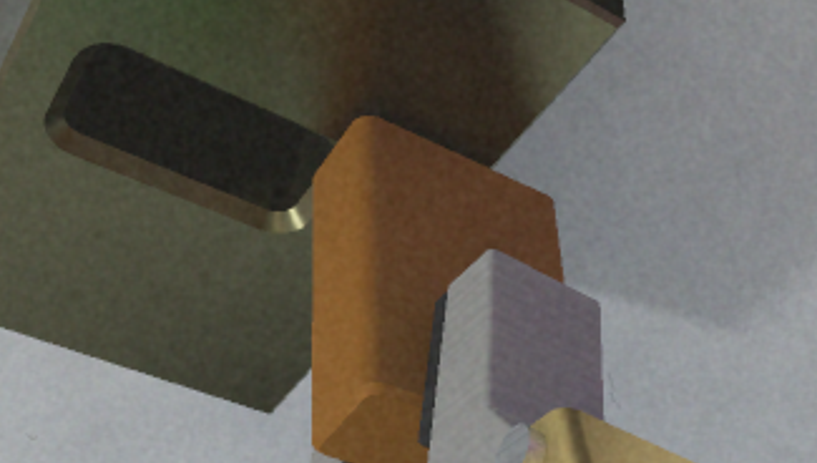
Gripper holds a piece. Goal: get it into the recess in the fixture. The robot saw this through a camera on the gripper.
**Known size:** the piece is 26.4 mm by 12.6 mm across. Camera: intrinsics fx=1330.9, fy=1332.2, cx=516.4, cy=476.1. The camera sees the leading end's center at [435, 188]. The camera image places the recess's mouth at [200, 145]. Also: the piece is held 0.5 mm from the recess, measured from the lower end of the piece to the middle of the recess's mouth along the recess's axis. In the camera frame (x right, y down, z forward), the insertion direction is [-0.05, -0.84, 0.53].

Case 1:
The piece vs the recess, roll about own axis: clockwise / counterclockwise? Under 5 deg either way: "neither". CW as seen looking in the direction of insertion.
neither
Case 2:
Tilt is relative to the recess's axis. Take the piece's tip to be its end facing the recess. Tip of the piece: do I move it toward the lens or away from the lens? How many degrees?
Toward the lens, 2°
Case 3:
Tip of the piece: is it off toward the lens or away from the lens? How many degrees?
Away from the lens, 2°
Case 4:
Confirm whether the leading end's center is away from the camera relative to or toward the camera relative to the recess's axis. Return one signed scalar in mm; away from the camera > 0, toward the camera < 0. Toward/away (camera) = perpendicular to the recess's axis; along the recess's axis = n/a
3.2
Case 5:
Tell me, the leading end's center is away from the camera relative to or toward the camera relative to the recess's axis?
Away
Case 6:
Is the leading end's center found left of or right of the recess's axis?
Right
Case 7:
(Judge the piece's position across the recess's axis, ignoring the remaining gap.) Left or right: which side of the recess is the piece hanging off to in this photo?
right
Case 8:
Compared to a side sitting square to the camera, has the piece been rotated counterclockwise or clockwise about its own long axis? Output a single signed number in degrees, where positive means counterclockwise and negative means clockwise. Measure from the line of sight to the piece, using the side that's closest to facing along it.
-34
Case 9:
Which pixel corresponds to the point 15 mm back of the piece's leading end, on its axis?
[442, 286]
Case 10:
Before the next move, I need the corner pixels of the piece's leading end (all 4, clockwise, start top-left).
[364, 112], [551, 198], [498, 255], [316, 178]
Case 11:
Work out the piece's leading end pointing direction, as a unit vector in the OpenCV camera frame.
[-0.08, -0.83, 0.55]
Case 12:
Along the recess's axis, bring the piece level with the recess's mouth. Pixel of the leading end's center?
[435, 185]
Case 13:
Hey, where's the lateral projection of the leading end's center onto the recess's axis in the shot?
[199, 149]
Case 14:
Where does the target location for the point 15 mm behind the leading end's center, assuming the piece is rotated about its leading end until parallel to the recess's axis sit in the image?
[438, 289]
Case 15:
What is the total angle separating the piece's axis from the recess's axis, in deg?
2 deg
